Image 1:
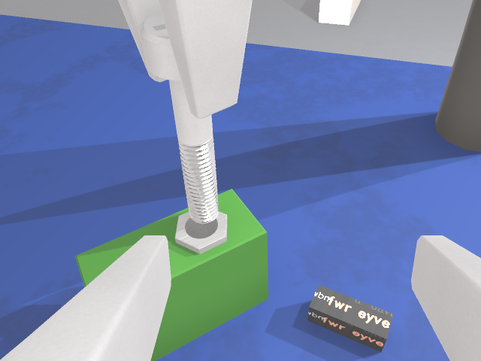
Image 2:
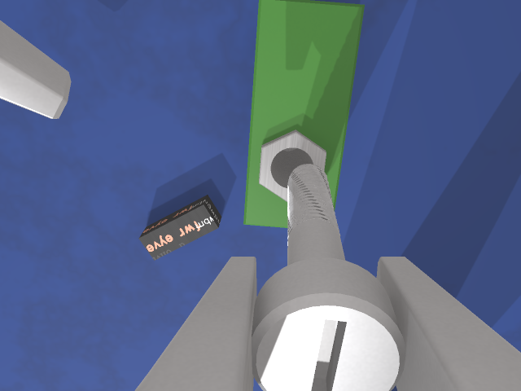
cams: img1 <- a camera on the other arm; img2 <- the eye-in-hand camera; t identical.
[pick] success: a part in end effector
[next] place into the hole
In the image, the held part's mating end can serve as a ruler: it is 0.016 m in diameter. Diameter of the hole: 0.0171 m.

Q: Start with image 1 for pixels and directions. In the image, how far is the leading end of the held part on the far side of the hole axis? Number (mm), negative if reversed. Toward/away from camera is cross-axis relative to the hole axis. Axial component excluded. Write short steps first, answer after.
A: Image 1: tip at (204, 213), hole at (201, 225)
Image 2: tip at (307, 181), hole at (292, 168)
Let g be the gap along the axis, d the offset away from image 1's camera, and s the offset to the right in image 1
s ≈ 2.5 mm
In image 1 it looks 6.1 mm out along the axis: 0.66 g + 0.75 d - 0.01 s = 6.1
In image 2 it looks 5.5 mm across the axis (right is positive): 0.86 d - 0.5 s = 5.5
Solving: g = 0.4 mm, d = 7.8 mm
So: 7.8

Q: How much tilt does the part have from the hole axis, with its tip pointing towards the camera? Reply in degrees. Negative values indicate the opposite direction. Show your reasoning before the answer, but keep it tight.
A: If it were straight, the part would be seen about 43° from end-on
It's seen about 42° from end-on
Its back end leans 43 - 42 = 1° nearer to the camera, so its tip points further from the camera
So: -1

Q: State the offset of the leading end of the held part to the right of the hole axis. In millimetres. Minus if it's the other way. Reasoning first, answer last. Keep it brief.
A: Tip at (204, 213), hole at (201, 225)
Gap along the axis ≈ 0.5 mm
Pushed straight in, it lands at (204, 213)
Its miss has a component of 4.9 px to the right
Scale that way ≈ 1.94 px/mm
Offset = 4.9 / 1.94 = 2.5 mm
So: 2.5

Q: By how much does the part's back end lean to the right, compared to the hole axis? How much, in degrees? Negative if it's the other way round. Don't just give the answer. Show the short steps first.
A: Tip at (204, 213)
50 mm back along its center line: (195, 136)
If it were straight, that would be at (190, 136)
The difference has a component of 4.7 px to the right
At about 2.28 px/mm, that's 4.7 / 2.28 = 2.1 mm
Its back end leans asin(2.1 / 50) = 2° that way, so its tip points to the left
So: 2

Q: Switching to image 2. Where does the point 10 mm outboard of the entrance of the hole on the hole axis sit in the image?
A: (293, 176)

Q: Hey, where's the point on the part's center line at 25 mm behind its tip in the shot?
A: (310, 206)

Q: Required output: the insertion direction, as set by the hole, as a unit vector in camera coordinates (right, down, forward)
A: [0.03, -0.35, 0.94]

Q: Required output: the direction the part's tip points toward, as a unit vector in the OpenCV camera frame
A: [0.06, -0.38, 0.92]

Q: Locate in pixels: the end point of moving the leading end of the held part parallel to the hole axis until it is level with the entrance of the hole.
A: (307, 181)
